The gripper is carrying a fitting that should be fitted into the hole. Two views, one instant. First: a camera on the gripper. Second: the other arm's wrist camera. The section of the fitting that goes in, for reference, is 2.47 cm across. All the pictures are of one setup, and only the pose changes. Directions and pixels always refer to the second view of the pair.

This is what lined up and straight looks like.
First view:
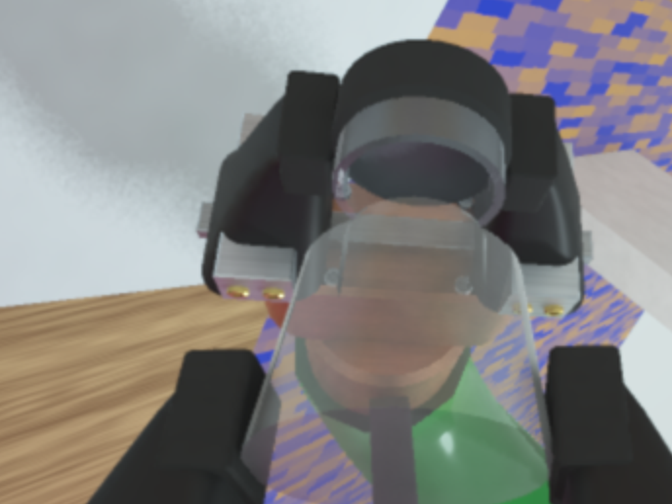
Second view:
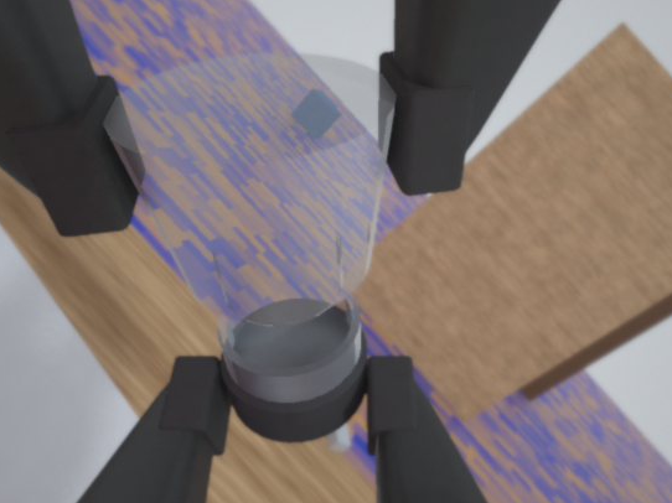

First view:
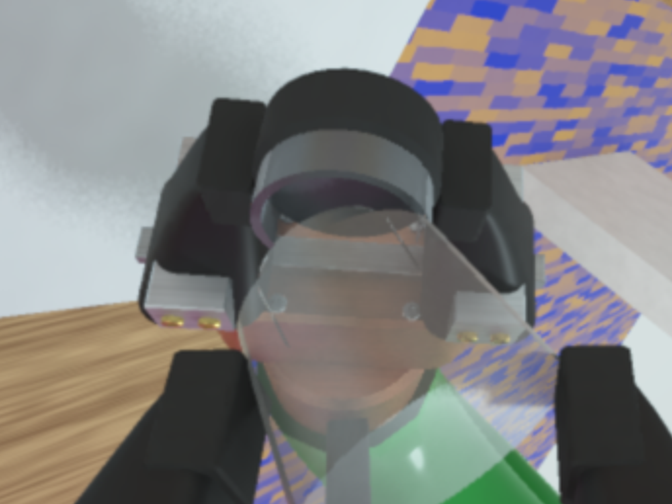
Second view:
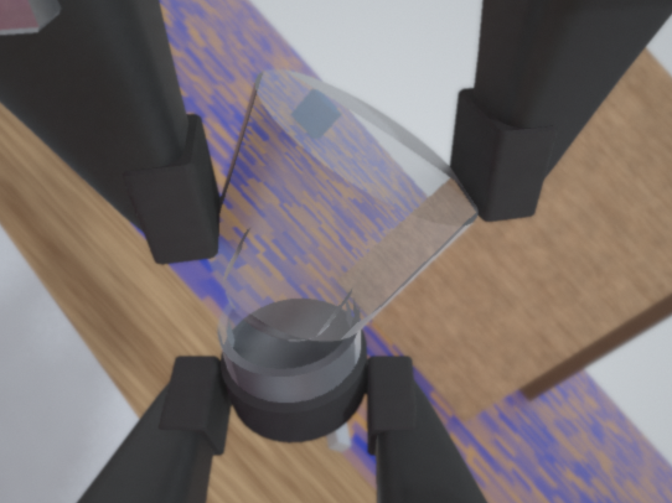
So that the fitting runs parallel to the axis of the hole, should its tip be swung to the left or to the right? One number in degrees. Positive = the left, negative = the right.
-31.7
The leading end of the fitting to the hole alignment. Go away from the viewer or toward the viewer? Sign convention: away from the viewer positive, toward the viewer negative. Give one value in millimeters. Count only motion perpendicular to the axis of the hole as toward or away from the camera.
-0.4

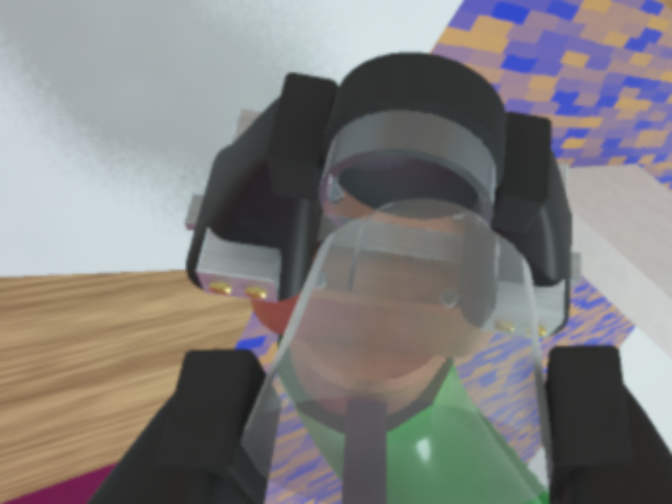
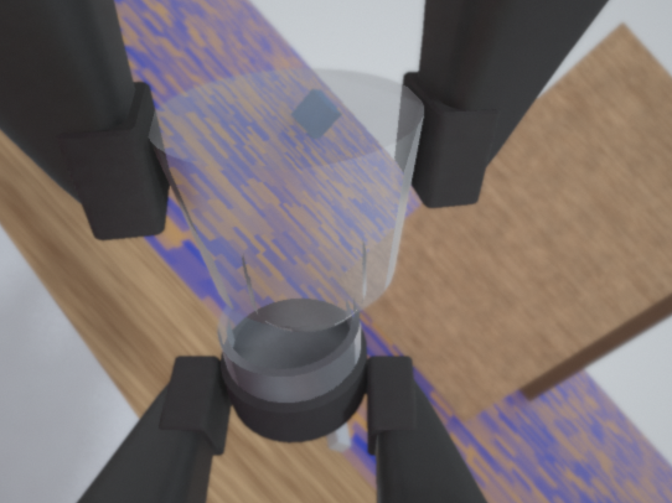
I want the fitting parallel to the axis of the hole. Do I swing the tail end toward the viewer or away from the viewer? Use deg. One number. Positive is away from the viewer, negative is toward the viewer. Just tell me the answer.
-2.1
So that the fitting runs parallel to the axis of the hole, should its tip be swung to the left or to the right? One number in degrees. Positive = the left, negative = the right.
0.0
